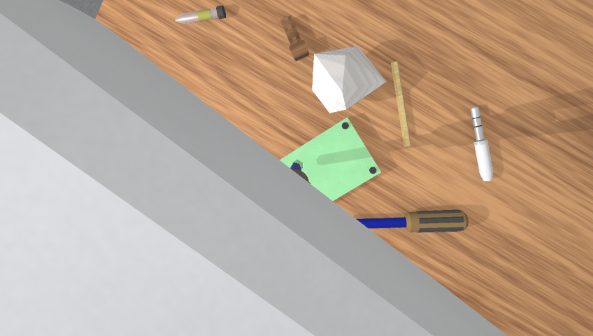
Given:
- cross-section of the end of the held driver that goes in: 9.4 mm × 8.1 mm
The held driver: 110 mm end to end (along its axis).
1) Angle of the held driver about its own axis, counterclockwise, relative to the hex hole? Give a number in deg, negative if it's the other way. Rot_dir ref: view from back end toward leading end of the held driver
19
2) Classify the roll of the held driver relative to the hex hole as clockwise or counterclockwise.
Counterclockwise
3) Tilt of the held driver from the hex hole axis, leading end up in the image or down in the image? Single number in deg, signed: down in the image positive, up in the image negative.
-3
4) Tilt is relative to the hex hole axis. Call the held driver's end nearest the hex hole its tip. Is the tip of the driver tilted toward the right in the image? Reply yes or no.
no
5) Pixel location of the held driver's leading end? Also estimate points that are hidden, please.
(295, 167)
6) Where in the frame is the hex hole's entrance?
(298, 165)
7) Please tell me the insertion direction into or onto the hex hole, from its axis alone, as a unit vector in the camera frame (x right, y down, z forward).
[0.09, -0.12, 0.99]
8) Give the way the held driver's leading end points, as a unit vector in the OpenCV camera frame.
[0.00, -0.17, 0.98]
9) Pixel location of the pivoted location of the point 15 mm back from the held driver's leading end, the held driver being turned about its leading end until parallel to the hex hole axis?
(294, 169)
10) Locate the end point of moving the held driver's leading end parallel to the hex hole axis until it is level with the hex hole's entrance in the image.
(297, 165)
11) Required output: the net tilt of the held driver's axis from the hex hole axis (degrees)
6
